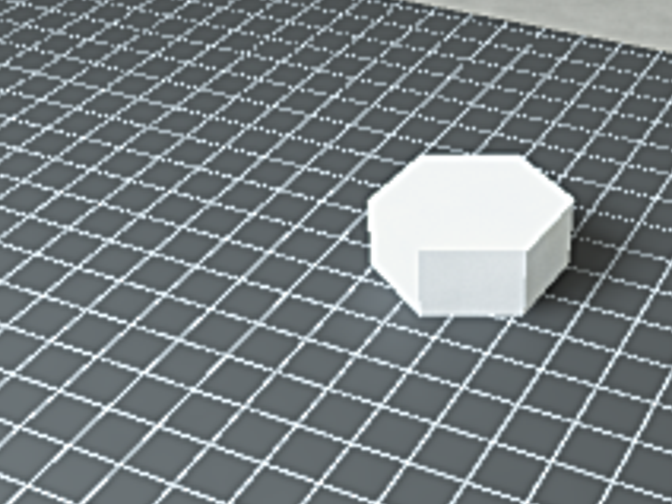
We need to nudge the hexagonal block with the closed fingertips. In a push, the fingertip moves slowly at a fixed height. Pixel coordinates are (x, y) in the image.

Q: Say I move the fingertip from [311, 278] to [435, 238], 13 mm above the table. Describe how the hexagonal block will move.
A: It slides along with almost no turn.

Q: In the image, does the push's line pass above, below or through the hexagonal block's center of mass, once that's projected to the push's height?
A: Through it

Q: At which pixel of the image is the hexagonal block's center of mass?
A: [470, 232]

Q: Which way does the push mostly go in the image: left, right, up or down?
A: right
